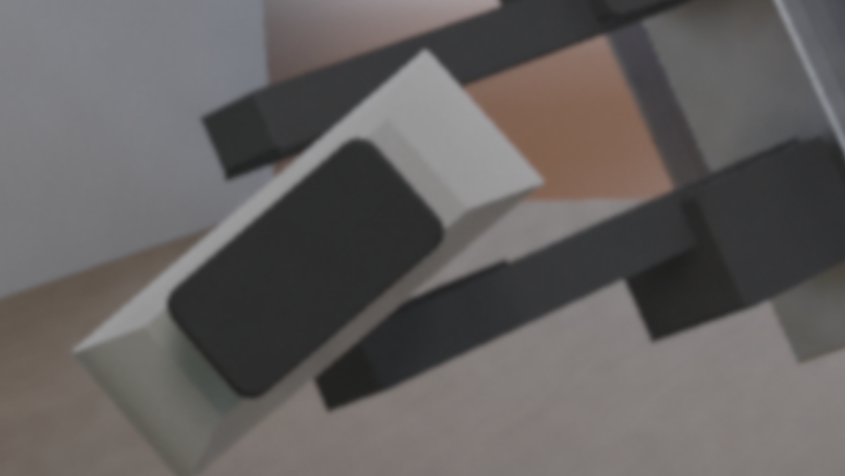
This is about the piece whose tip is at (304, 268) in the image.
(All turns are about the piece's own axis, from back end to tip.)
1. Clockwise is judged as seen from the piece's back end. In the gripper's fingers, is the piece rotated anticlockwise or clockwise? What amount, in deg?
Clockwise, 18°

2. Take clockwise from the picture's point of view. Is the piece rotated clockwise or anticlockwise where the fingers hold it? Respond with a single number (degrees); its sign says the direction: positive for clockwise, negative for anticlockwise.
-18

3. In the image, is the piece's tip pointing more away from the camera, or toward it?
Toward

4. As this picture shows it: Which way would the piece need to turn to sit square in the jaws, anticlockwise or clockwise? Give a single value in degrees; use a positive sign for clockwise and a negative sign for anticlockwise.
18

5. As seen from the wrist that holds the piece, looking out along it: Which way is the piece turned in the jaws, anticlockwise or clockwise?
Clockwise
